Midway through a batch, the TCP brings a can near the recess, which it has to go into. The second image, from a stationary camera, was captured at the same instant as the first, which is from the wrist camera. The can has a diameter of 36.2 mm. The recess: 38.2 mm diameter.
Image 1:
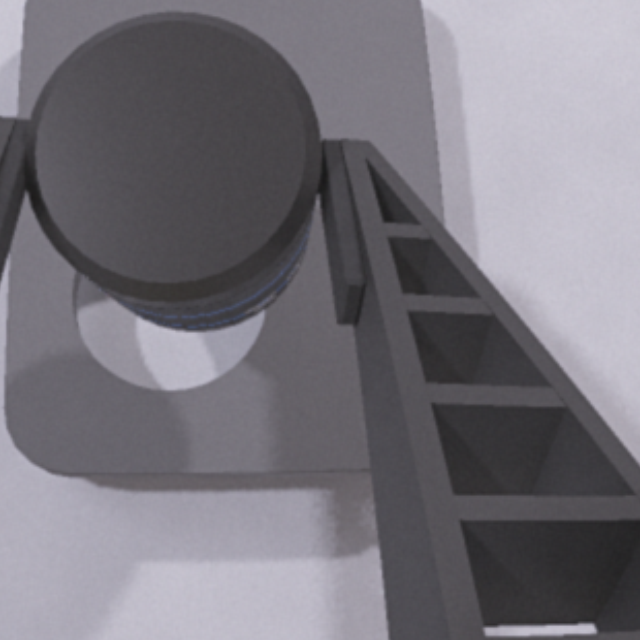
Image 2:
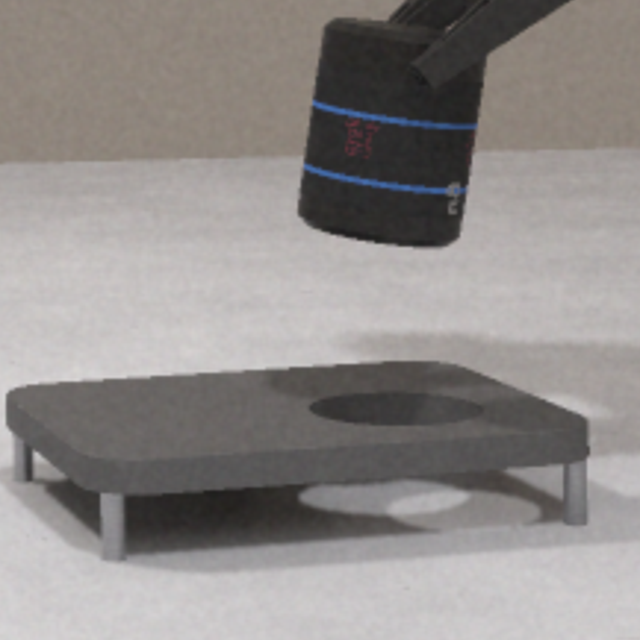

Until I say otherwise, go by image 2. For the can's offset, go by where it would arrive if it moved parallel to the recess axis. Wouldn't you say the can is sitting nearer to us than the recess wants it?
No
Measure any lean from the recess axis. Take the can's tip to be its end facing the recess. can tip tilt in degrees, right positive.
-9
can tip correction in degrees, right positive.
9
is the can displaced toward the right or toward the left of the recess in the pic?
toward the left
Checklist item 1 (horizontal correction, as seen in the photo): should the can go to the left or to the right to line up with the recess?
Right
